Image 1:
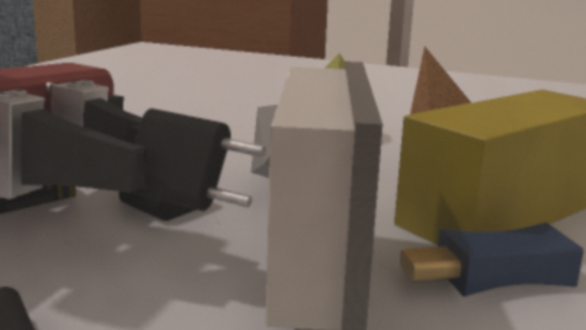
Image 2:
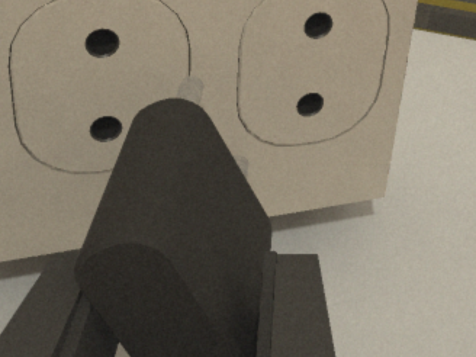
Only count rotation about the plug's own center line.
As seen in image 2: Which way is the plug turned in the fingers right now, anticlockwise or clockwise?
Anticlockwise

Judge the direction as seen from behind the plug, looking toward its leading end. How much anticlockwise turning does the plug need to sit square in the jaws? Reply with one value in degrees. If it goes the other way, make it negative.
-25

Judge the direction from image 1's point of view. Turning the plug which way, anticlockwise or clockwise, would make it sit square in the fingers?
Anticlockwise
